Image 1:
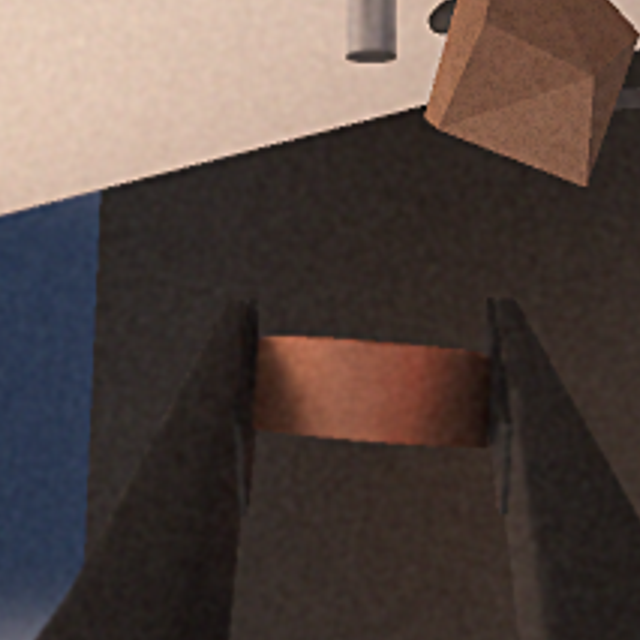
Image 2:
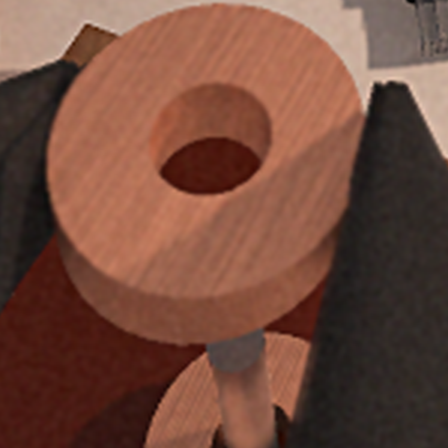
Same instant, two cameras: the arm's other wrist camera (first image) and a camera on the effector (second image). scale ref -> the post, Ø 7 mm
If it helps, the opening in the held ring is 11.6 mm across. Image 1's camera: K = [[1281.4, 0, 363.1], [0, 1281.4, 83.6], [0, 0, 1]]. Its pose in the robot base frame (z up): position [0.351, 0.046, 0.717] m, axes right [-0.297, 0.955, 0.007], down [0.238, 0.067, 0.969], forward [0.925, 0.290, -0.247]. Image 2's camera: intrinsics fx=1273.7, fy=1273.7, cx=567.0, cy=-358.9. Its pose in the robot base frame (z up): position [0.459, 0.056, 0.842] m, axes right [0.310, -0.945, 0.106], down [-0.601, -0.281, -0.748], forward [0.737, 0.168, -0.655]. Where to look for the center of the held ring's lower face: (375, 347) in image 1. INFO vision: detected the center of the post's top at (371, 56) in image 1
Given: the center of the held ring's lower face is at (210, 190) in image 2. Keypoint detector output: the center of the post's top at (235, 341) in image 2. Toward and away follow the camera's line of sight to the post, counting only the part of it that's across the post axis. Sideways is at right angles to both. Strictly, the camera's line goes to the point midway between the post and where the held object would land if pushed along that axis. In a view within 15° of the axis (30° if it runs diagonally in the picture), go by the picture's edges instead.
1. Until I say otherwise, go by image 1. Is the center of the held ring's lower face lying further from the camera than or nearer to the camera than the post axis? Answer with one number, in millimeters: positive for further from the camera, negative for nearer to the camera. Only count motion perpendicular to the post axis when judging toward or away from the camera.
1
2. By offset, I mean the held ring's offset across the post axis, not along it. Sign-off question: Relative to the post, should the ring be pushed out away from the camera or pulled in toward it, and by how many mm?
In toward the camera, 1 mm
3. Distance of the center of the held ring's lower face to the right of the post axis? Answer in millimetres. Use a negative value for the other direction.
0
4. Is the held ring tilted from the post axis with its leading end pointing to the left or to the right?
Right
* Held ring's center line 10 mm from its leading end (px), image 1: (369, 427)
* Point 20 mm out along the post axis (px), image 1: (372, 203)
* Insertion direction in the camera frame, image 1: [-0.01, -0.97, 0.25]
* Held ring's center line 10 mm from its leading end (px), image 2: (211, 143)
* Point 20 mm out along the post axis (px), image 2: (224, 272)
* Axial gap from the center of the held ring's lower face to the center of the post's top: 38 mm
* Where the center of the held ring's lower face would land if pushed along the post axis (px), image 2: (234, 335)
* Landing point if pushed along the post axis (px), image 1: (373, 58)
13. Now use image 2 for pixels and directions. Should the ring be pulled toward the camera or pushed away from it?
pulled
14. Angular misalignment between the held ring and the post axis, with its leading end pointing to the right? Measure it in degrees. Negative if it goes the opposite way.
-5
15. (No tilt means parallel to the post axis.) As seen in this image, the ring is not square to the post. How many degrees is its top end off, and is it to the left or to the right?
5 degrees, to the right
